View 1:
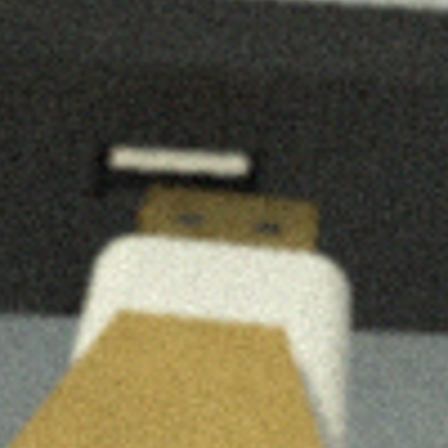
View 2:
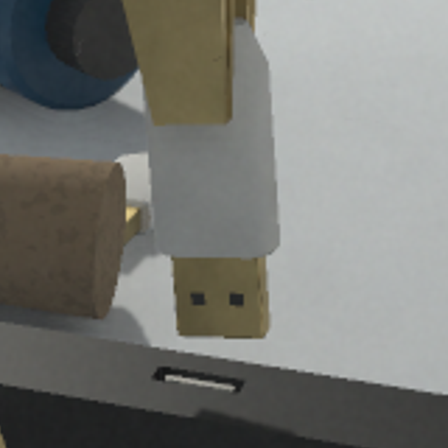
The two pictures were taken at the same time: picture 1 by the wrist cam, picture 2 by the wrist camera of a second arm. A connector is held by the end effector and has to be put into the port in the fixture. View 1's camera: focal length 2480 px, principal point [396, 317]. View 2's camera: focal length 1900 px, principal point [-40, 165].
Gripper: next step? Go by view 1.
Swing the connector's rear end 7° right and 2° away from the camera, pivoting on its leading end. Shift the connector 3.0 mm left and 0.9 mm toward the camera. Then slide it straight in.
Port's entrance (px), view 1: [179, 176]
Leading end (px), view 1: [231, 223]
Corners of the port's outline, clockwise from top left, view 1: [96, 139], [267, 150], [261, 211], [91, 202]
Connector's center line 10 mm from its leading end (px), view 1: [223, 281]
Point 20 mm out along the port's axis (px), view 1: [197, 293]
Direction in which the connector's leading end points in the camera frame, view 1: [-0.01, -0.42, 0.91]
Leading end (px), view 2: [224, 332]
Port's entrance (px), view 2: [198, 379]
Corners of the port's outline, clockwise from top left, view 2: [159, 365], [246, 380], [238, 394], [150, 379]
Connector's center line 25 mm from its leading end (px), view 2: [211, 156]
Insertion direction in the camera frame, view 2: [-0.02, 0.95, 0.32]
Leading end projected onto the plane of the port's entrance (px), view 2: [220, 384]
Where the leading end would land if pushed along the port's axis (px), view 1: [223, 180]
